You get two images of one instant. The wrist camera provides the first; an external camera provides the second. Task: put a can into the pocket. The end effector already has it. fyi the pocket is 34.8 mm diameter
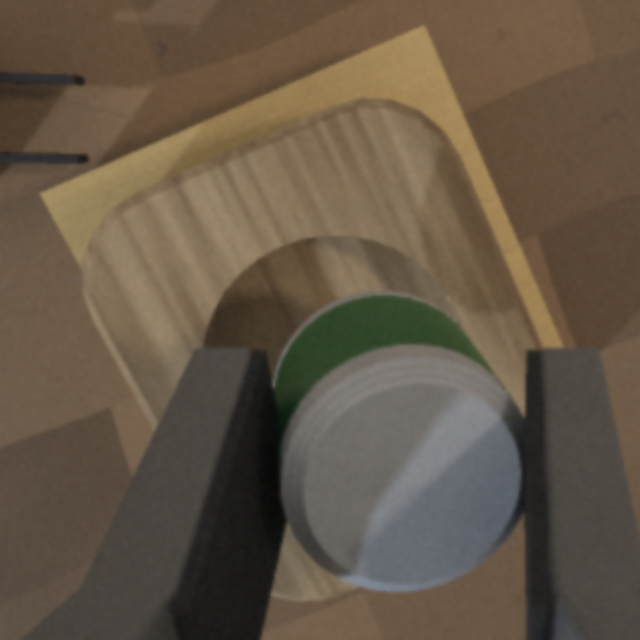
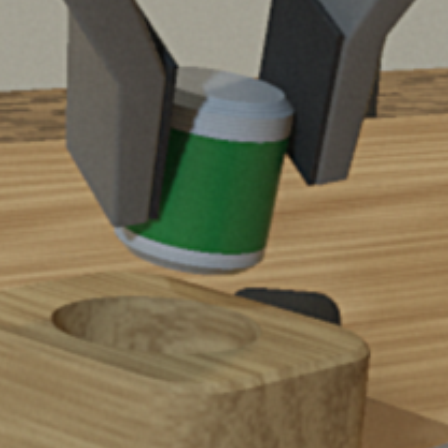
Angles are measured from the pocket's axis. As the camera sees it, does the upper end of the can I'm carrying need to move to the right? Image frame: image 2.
No
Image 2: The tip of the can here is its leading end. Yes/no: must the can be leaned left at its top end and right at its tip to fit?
yes
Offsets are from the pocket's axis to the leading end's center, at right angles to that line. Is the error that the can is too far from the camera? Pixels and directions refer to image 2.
Yes
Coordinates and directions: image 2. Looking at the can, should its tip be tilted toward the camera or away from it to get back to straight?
toward
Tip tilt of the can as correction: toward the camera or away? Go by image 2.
As correction, the tip should be tilted 3° toward the camera.
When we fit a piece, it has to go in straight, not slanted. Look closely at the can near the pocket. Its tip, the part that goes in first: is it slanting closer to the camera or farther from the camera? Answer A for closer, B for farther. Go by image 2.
B
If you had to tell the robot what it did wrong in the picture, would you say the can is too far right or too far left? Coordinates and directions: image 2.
I'd say it's too far right.
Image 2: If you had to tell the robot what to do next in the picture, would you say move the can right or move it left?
I'd say move it left.
